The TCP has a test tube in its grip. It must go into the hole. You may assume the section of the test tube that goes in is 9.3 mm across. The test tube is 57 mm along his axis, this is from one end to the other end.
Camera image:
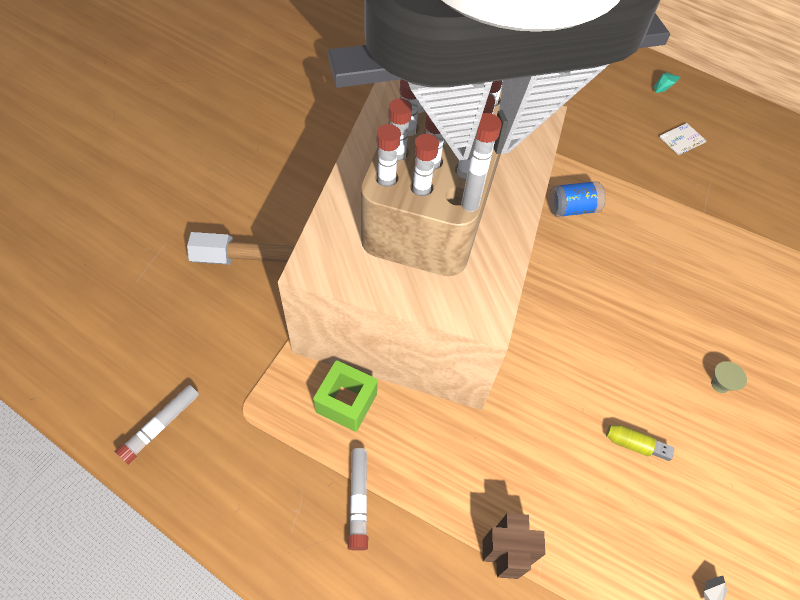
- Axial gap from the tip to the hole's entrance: 0.2 mm
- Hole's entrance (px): (457, 196)
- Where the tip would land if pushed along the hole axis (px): (470, 205)
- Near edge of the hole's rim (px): (455, 205)

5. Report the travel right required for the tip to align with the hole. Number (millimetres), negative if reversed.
-7.4
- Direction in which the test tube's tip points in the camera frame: [-0.04, 0.51, 0.86]
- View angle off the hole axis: 40.9°
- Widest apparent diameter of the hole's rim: 24 px
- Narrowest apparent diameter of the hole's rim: 18 px

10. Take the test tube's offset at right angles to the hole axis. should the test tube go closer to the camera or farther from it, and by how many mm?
farther from the camera, 4.4 mm
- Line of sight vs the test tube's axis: 39.7°
